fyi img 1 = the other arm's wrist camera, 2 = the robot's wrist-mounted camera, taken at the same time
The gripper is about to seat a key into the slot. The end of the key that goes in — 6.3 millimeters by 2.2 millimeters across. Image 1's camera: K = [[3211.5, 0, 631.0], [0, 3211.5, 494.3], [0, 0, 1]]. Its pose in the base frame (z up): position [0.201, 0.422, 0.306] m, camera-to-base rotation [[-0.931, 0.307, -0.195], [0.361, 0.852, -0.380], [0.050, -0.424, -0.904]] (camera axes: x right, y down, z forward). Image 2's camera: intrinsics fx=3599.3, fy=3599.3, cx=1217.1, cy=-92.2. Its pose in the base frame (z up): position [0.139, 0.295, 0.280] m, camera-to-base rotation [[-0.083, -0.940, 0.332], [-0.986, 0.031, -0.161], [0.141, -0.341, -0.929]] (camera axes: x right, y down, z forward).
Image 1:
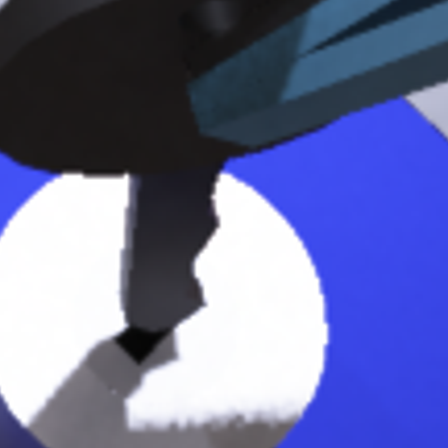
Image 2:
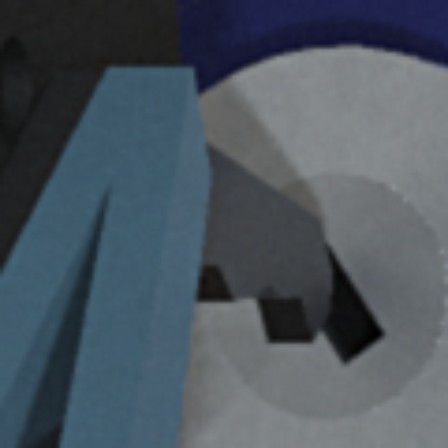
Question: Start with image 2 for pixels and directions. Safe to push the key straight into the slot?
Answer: Not yet. Swing the key's rear end 7° down in the image and 8° away from the camera, pivoting on its tip. Roll it 35° counterclockwise, as seen from its rear end. Then push it straight in.
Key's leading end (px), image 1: (162,315)
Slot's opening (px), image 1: (156,321)
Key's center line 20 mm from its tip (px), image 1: (176,203)
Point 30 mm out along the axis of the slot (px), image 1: (242,206)
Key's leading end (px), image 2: (309,292)
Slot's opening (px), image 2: (330,295)
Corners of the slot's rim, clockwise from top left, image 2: (274,256), (316,225), (386,335), (344,366)
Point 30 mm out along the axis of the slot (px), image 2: (48,268)
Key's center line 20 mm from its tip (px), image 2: (198,226)
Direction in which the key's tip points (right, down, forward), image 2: [0.00, 0.25, 0.97]
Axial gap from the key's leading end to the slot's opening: 2.3 mm
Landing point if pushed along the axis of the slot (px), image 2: (328,294)
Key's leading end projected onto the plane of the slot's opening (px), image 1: (156,323)
